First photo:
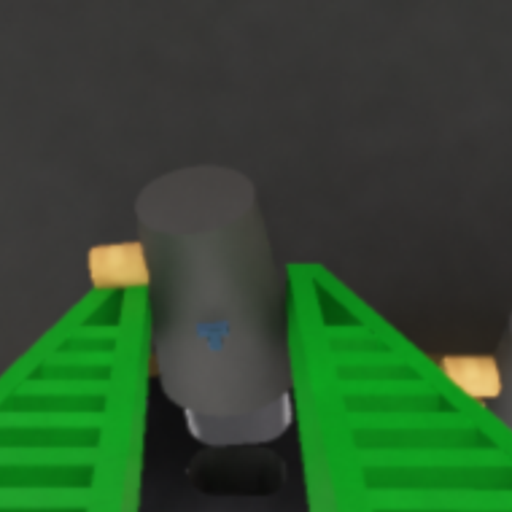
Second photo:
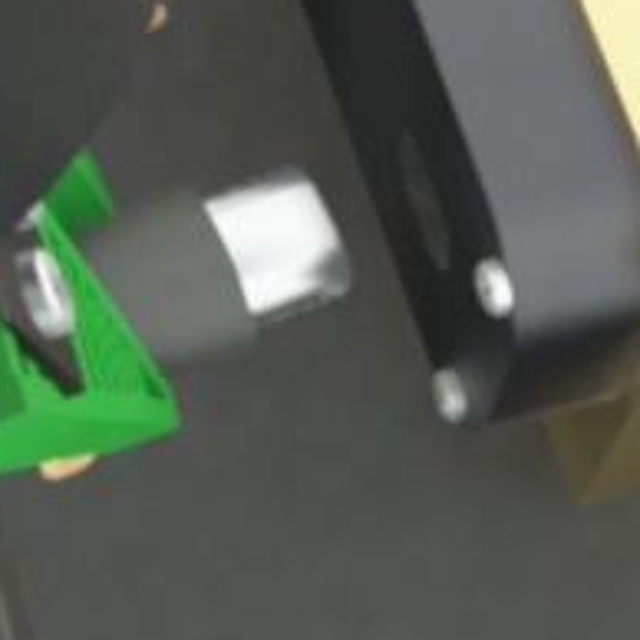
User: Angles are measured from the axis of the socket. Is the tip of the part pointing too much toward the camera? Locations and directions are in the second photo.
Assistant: No
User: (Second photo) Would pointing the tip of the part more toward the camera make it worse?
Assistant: No
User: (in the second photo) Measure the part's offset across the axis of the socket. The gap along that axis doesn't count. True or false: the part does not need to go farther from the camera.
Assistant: True
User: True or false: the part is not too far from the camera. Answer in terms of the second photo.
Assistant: False
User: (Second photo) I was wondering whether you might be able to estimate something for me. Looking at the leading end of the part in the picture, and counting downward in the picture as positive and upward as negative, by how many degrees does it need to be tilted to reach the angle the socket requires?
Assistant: +7°
